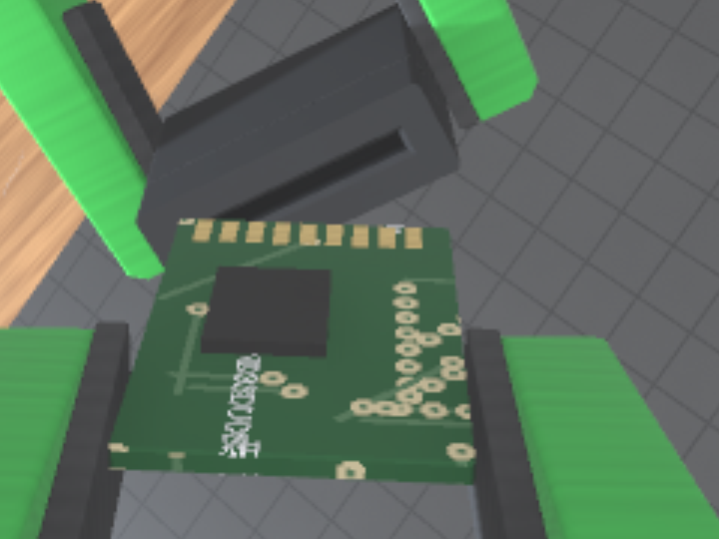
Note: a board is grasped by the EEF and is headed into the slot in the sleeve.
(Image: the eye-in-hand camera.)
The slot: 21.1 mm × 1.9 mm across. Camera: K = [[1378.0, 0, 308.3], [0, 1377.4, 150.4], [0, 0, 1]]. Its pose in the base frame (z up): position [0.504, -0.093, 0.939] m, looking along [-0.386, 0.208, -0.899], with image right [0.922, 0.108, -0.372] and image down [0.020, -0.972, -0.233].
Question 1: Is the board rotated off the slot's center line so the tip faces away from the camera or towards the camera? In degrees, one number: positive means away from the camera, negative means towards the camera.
1

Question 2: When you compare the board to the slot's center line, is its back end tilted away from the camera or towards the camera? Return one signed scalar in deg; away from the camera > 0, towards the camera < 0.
-1

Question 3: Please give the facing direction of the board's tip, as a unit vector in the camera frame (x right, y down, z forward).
[0.05, -0.37, 0.93]

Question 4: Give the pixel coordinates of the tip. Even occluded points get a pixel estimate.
(314, 231)

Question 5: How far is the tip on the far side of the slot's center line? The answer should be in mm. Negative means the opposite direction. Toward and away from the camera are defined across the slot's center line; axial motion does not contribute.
-4

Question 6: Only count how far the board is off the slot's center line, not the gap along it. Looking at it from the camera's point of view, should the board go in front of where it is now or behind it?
behind

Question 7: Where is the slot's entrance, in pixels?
(296, 193)

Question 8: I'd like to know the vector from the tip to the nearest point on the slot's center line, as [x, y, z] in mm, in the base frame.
[-2.1, -3.1, -1.4]

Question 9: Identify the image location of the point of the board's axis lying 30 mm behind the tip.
(291, 454)

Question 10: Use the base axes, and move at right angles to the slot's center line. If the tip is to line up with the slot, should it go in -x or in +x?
-x

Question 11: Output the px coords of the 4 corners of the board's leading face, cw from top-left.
(180, 217), (449, 227), (448, 246), (181, 235)

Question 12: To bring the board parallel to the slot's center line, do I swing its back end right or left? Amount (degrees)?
Right, 2 deg

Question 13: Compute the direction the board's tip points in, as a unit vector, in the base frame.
[-0.32, 0.56, -0.76]

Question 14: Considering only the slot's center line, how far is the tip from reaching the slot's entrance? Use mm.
15 mm

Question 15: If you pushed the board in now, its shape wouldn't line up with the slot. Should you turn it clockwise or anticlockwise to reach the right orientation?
Turn it anticlockwise.

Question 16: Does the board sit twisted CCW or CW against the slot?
It sits twisted 29° CW.

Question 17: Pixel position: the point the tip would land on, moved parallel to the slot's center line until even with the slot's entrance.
(315, 156)

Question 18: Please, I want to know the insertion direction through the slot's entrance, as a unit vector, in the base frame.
[-0.35, 0.58, -0.74]
